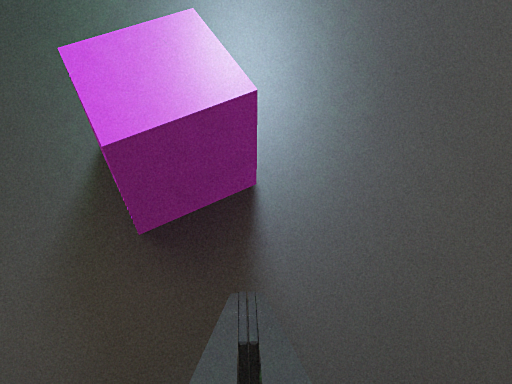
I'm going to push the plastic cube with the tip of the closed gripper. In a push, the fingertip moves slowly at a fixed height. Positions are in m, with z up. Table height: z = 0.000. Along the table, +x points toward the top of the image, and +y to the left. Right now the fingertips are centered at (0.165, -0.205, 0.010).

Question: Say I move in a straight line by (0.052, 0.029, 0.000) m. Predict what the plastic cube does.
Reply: It slides, and turns clockwise by about 15° (seen from above).

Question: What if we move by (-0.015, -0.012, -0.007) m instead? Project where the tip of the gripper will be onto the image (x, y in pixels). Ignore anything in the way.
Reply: (290, 368)

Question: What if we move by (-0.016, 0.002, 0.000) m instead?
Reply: (237, 368)
